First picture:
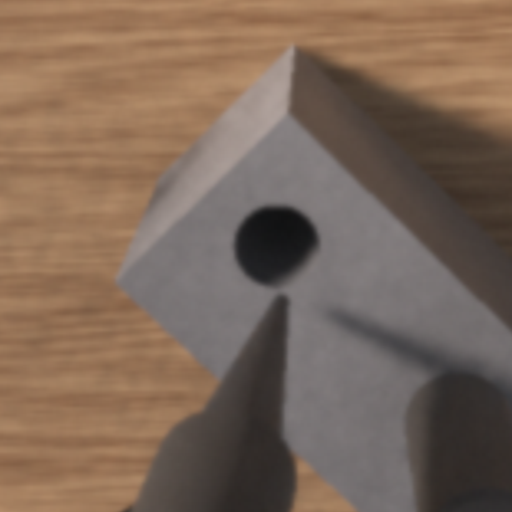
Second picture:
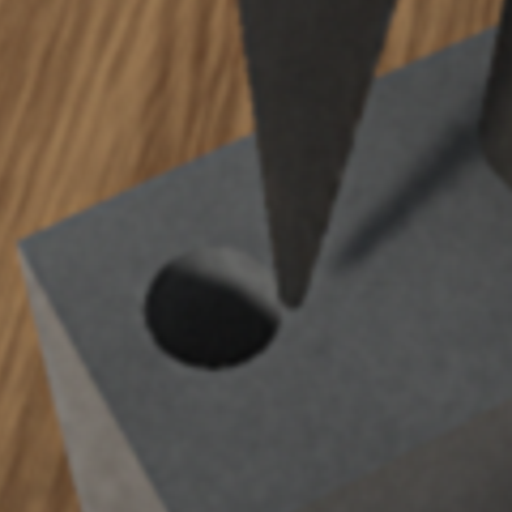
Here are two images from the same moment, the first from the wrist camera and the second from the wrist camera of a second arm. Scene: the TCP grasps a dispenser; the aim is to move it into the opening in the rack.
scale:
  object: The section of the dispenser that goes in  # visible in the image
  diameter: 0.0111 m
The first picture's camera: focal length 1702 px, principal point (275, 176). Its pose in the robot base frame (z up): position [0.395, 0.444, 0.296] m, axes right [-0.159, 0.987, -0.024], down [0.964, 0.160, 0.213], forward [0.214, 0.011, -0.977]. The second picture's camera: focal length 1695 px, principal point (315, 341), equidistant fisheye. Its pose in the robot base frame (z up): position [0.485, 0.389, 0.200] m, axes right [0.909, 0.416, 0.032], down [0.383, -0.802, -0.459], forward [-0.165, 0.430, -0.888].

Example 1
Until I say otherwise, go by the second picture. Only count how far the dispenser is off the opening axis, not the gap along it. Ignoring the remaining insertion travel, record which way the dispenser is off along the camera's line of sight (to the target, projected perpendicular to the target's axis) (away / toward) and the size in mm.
Toward, 1.2 mm

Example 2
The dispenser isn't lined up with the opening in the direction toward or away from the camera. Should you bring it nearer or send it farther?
Farther

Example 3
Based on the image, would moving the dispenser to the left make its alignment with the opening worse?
No

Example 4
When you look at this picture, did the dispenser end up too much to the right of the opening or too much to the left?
right

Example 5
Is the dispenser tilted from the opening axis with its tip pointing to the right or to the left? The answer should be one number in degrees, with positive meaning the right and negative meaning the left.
-1

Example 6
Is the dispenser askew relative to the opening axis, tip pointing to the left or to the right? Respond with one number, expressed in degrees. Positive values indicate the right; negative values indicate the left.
-1

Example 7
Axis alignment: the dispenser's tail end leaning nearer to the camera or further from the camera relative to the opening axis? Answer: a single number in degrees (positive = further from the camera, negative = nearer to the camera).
-5

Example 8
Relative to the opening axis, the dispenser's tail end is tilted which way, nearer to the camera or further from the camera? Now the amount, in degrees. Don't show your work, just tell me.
5 degrees nearer
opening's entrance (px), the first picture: (276, 246)
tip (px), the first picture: (281, 301)
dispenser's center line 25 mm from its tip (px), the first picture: (259, 368)
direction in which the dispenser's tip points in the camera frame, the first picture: [0.11, -0.25, 0.96]
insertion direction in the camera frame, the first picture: [0.02, -0.21, 0.98]
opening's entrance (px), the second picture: (213, 307)
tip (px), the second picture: (291, 296)
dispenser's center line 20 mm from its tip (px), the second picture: (301, 182)
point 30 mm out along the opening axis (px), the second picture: (204, 97)
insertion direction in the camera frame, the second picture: [-0.03, 0.46, 0.89]
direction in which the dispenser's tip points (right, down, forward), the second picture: [-0.05, 0.38, 0.92]
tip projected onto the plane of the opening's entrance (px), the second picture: (290, 319)
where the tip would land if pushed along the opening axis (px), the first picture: (282, 293)

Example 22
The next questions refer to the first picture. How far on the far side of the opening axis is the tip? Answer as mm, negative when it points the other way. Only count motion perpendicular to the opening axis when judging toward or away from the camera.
6.4

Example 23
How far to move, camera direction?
6.4 mm toward the camera.

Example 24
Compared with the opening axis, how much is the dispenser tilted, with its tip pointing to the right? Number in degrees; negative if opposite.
5

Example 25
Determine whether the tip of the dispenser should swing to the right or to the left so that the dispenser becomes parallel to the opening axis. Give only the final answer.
left

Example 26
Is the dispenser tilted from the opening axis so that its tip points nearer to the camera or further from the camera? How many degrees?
2 degrees nearer

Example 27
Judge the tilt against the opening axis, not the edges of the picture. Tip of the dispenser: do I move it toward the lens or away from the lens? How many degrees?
Away from the lens, 2°
